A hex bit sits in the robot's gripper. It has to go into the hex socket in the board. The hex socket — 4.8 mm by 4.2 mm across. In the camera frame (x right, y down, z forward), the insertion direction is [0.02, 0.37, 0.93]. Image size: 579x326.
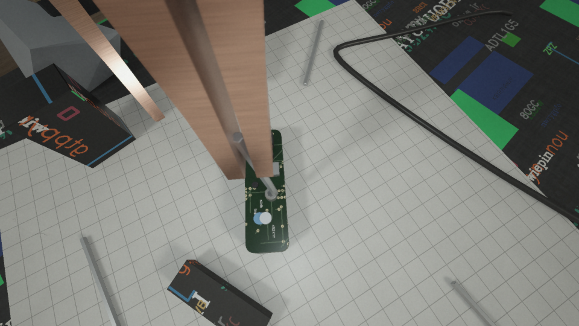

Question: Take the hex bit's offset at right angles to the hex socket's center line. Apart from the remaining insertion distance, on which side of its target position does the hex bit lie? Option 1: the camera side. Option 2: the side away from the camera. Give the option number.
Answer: 1
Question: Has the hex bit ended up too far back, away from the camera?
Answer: No
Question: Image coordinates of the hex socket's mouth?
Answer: (270,193)
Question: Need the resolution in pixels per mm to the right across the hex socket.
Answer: 1.5
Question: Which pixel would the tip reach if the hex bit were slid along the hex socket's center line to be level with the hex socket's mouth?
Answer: (275,193)
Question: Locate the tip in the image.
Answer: (275,193)
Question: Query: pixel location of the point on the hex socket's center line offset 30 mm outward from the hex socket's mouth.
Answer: (265,179)
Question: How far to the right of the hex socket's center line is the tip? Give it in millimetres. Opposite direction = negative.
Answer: +2.8
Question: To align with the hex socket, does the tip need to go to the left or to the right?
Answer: Left
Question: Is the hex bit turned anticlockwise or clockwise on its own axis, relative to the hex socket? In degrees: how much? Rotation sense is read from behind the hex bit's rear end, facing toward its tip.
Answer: Unclear from this view: somewhere between 6.0 degrees clockwise and 30.0 degrees anticlockwise. A closer look or another angle would help.
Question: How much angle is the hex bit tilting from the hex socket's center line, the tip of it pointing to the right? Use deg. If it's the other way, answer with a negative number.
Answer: +5.1
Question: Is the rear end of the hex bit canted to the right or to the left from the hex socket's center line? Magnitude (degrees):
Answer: Left, 5.1 degrees
